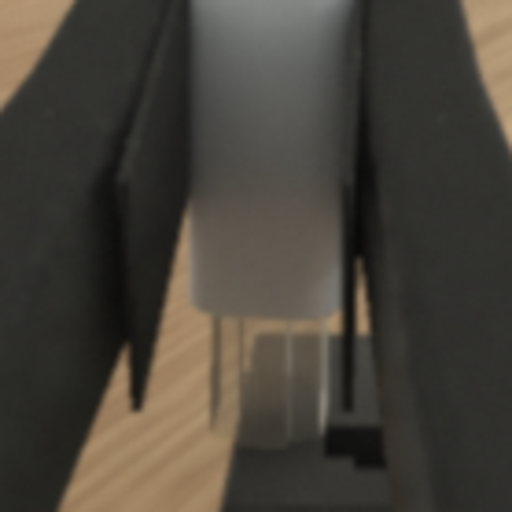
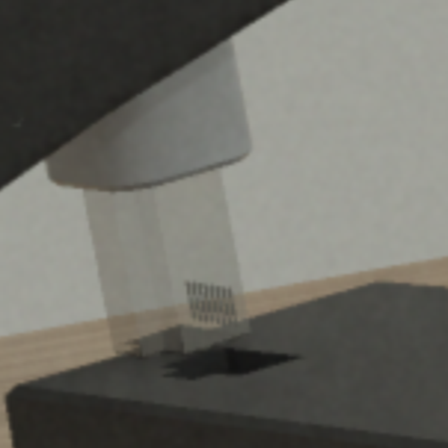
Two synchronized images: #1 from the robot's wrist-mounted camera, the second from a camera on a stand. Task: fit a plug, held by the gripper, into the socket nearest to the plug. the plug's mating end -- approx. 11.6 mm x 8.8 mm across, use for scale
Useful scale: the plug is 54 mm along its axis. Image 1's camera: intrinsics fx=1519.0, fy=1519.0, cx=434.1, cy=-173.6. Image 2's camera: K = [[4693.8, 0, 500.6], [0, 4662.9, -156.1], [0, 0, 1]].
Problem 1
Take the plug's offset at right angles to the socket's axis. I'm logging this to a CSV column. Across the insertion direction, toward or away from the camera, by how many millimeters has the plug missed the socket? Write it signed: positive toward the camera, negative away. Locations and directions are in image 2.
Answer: -11.6

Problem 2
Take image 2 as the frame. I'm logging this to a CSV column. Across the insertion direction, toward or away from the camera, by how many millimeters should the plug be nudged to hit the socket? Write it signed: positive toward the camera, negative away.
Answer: 11.6

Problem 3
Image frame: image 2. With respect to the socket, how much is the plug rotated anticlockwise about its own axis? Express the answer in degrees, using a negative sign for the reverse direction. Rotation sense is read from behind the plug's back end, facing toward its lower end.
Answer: -3
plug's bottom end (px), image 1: [269, 422]
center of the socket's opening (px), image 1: [378, 441]
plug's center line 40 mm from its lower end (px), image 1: [274, 61]
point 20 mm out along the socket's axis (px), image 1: [381, 258]
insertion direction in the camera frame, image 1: [-0.02, 0.99, 0.11]
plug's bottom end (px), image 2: [183, 339]
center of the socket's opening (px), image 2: [231, 361]
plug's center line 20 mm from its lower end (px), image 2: [140, 112]
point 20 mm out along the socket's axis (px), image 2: [193, 126]
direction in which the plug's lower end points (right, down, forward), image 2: [0.17, 0.98, 0.12]
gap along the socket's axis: 0.4 mm
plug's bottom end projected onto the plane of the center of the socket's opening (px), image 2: [184, 343]
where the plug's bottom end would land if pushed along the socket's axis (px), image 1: [269, 426]

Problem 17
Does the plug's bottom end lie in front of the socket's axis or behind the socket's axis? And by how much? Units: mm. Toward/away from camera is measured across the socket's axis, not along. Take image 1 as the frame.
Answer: behind, 3.7 mm

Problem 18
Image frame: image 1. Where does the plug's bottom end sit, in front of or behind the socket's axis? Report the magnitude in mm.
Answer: behind, 3.7 mm

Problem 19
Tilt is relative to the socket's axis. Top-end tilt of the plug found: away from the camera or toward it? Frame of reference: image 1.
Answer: The top end is tilted 2° toward the camera.
